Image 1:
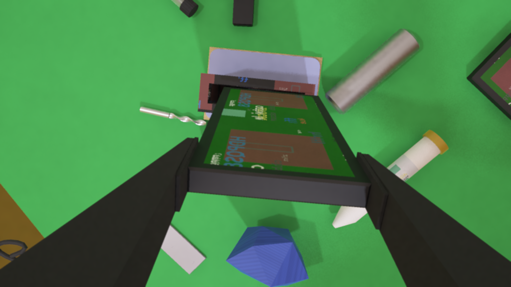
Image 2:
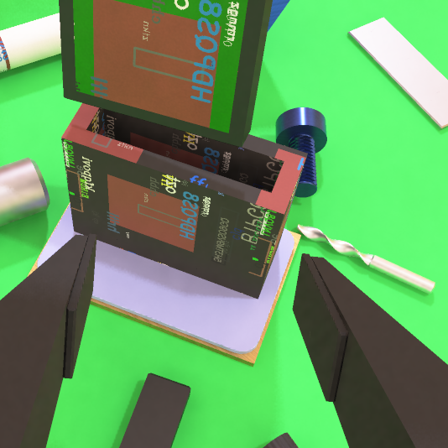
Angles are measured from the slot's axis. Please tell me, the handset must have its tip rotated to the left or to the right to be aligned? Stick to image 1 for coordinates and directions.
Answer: To the right.
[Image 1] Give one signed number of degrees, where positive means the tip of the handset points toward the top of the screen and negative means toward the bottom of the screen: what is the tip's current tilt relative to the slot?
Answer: 13
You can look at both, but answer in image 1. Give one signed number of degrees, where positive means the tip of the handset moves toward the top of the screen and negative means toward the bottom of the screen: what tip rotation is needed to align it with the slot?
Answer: -13
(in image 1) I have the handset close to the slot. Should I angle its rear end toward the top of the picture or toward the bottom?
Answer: Top
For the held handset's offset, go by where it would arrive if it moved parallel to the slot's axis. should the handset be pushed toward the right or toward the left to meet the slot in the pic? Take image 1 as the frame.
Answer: toward the left
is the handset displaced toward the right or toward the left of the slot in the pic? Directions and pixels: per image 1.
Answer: toward the right
